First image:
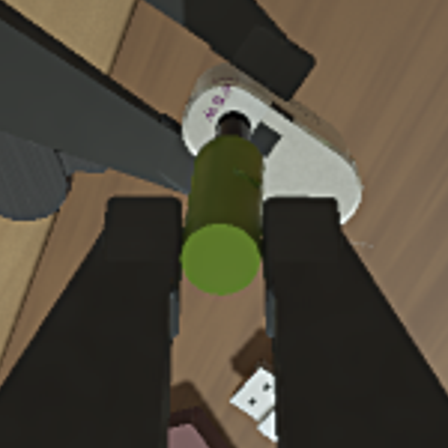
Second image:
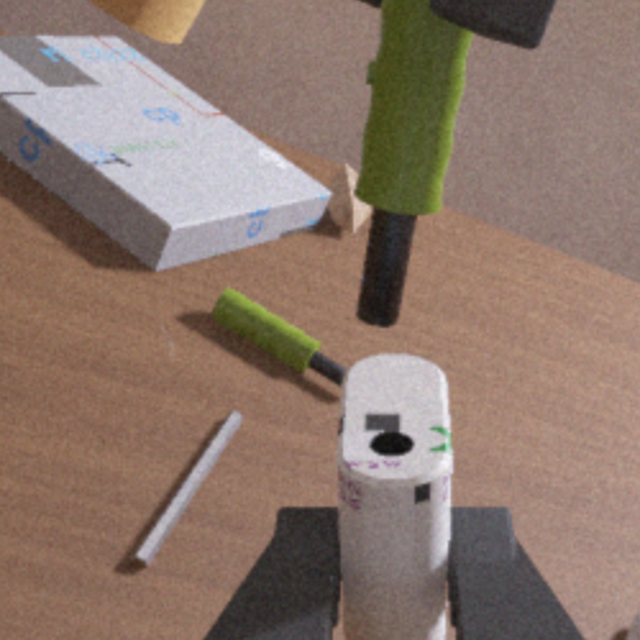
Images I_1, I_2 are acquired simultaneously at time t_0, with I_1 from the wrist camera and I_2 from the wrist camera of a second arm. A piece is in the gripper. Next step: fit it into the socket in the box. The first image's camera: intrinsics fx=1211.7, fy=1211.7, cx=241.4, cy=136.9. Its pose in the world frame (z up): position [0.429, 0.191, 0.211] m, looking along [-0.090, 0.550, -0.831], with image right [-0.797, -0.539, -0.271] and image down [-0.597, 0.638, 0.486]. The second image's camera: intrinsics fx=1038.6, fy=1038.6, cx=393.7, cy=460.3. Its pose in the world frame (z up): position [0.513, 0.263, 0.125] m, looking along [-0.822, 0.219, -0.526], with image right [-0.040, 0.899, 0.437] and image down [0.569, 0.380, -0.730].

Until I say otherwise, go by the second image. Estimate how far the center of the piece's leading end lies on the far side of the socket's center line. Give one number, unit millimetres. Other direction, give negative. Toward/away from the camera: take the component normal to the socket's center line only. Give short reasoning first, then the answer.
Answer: Tip at (376, 318), socket at (391, 443)
Gap along the axis ≈ 16.2 mm
Pushed straight in, it lands at (378, 448)
Its miss has a component of 4.3 px nearer to the camera
Scale that way ≈ 4.93 px/mm
Offset = 4.3 / 4.93 = 0.9 mm
=> -0.9
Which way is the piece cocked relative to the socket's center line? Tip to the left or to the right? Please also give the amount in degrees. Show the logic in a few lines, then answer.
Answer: Tip at (376, 318)
30 mm back along its center line: (429, 9)
If it were straight, that would be at (373, 9)
The difference has a component of 56.9 px to the right
At about 11.28 px/mm, that's 56.9 / 11.28 = 5.0 mm
Its rear end leans asin(5.0 / 30) = 10° that way, so its tip points to the left
=> left, 10°
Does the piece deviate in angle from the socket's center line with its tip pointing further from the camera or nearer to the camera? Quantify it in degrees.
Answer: nearer, 5°
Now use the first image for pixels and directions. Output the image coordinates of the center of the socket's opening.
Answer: (233, 128)
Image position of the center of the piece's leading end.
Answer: (232, 133)
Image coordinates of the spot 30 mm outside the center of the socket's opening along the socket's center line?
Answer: (230, 165)
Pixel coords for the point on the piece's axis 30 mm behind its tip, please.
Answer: (223, 228)
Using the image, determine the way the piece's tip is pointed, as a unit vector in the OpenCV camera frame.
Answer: [0.03, -0.34, 0.94]
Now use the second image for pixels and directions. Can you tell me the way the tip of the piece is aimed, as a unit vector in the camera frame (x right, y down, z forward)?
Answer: [-0.17, 0.86, 0.48]
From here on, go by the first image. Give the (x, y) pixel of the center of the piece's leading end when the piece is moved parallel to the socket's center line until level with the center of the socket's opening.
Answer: (234, 116)
